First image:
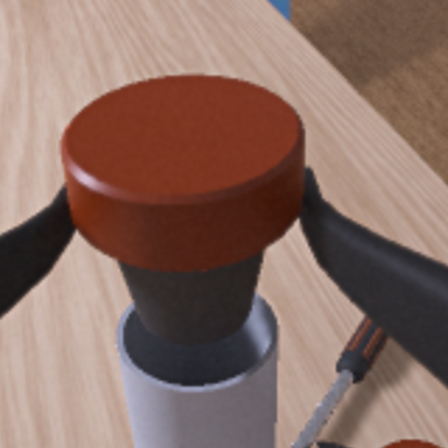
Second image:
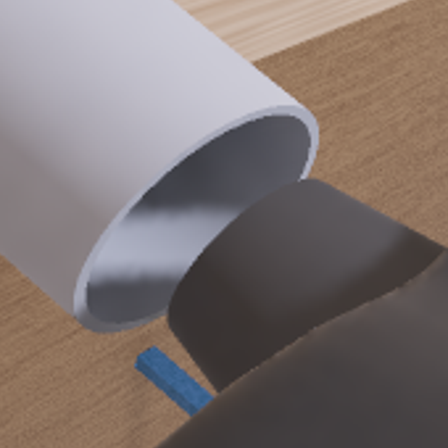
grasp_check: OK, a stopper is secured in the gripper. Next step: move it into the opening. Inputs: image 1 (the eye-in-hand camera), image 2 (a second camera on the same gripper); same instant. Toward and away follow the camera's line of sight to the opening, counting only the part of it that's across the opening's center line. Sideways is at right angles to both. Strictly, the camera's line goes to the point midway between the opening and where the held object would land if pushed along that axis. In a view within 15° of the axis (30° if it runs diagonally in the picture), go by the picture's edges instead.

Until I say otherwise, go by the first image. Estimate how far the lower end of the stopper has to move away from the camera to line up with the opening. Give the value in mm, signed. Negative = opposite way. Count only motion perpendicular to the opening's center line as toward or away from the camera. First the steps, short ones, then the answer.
The first image: leading end at [194, 304], opening at [196, 330]
The second image: leading end at [252, 255], opening at [207, 217]
Let g be the gap along the axis, d the offset away from the first image's camera, and s the offset to the right in the first image
s ≈ 0.0 mm
In the first image it looks 5.0 mm out along the axis: 0.71 g + 0.71 d = 5.0
In the second image it looks 0.0 mm across the axis (down is positive): -0.65 d + 0.76 s = 0.0
Solving: g = 7.0 mm, d = 0.0 mm
So: 0.0
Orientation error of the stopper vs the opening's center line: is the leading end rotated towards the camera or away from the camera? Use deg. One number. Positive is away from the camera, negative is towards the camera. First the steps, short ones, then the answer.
Leading end at [194, 304]
30 mm back along its center line: [185, 173]
If it were straight, that would be at [185, 173]
The difference has a component of 0.0 px towards the camera
At about 3.31 px/mm, that's 0.0 / 3.31 = 0.0 mm
Its tail end leans asin(0.0 / 30) = 0° that way
So: 0
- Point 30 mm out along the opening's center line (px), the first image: [187, 207]
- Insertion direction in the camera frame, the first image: [0.05, 0.87, 0.49]
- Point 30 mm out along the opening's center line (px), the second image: [404, 383]
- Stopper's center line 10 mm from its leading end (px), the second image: [317, 310]
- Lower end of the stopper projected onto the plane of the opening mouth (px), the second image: [207, 217]
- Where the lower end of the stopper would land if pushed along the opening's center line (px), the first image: [196, 330]
